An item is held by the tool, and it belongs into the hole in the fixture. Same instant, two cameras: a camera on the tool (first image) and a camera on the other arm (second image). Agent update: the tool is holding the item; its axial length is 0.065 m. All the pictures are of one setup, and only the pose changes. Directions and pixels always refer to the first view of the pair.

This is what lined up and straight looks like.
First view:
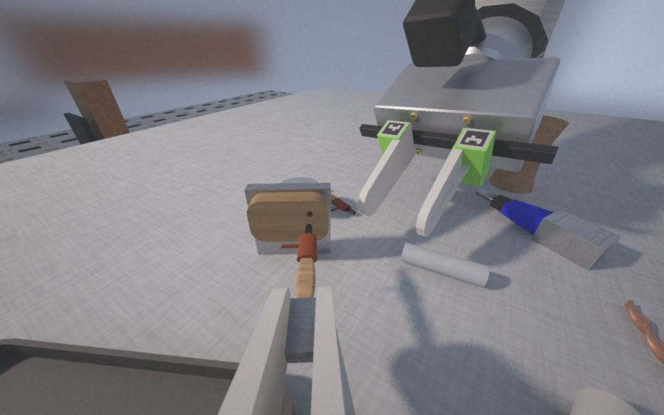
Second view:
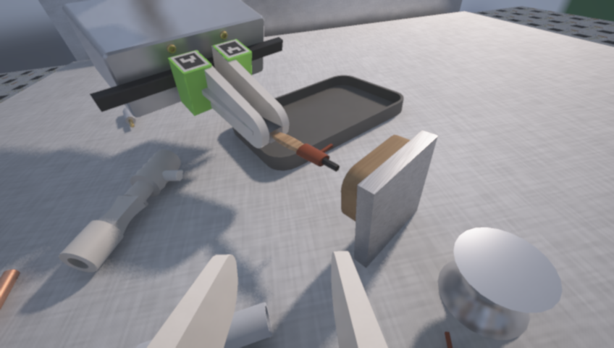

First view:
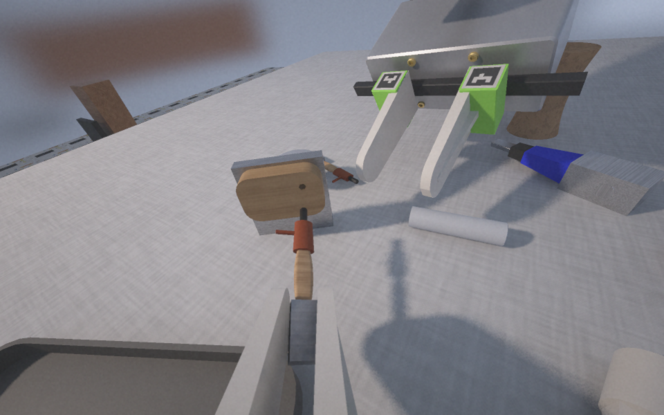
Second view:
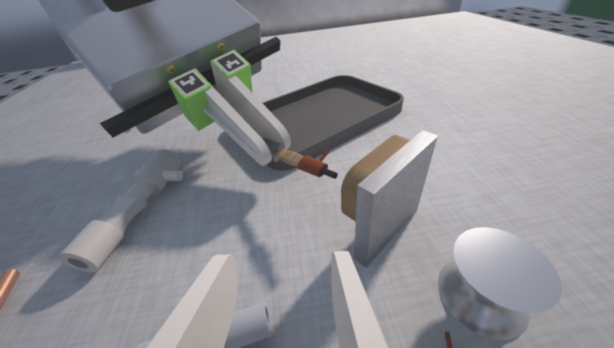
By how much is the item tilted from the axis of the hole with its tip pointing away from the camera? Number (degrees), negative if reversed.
-8.9

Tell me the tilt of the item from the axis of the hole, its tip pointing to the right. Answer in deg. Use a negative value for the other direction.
-2.4
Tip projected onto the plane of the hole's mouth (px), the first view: (304, 195)

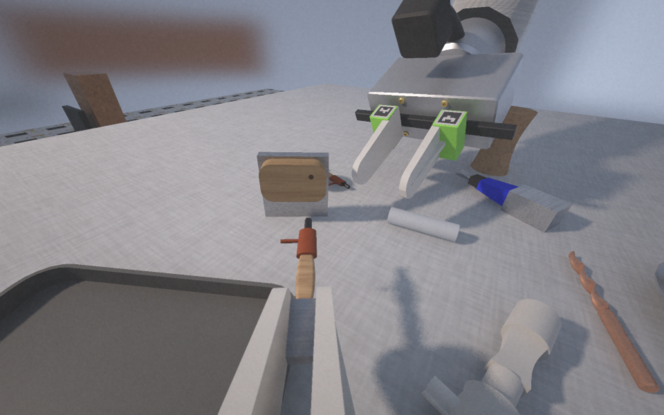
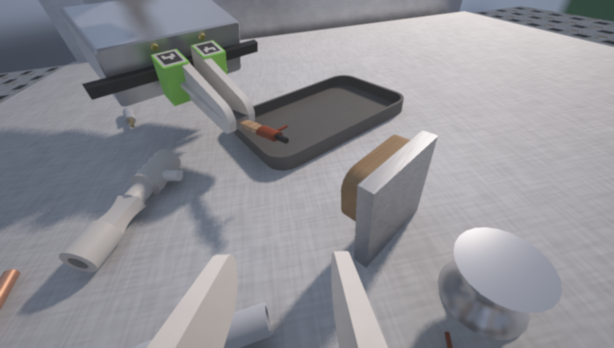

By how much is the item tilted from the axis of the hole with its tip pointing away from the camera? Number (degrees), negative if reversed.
-5.5

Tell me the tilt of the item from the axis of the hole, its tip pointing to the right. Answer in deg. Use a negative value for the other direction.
-0.6
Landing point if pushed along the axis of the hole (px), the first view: (311, 177)

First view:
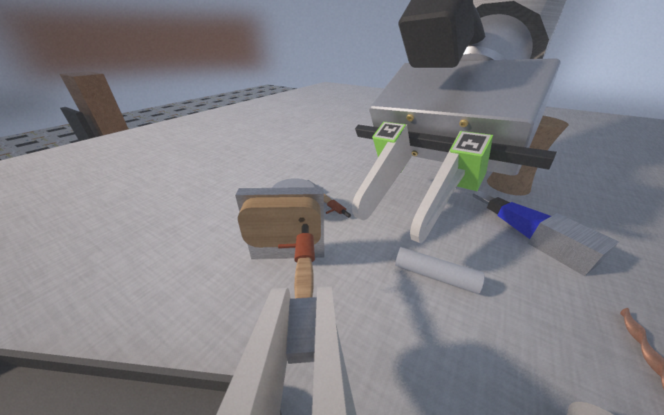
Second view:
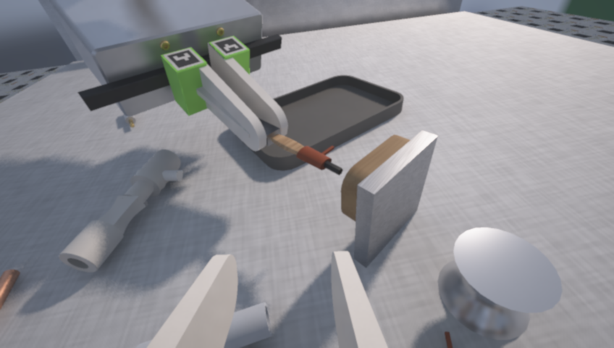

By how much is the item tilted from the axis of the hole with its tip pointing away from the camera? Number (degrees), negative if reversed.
1.0

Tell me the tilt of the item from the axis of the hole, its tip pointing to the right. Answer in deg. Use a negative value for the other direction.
-1.9
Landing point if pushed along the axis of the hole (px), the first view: (305, 217)

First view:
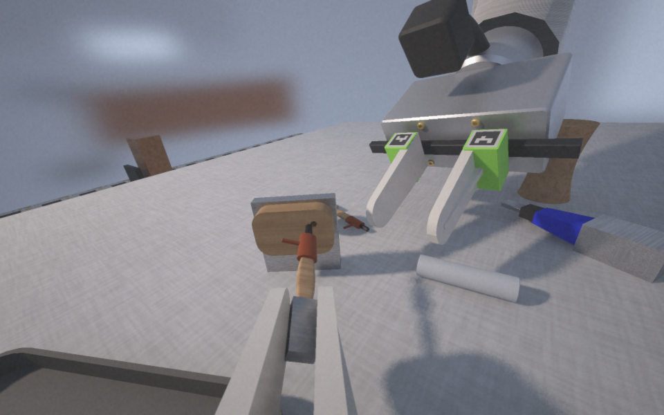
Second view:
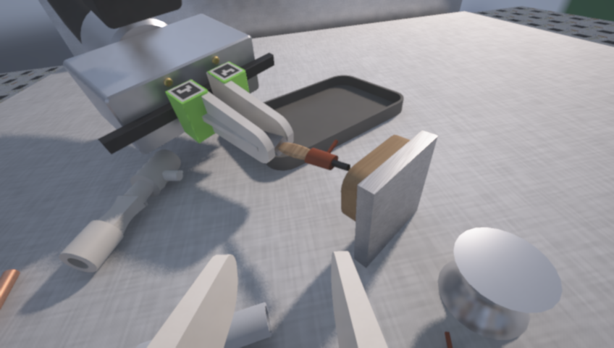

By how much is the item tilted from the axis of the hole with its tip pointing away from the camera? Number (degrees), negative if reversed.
-6.6

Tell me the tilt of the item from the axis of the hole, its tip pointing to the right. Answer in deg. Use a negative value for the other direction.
-6.4
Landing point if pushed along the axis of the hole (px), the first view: (310, 221)
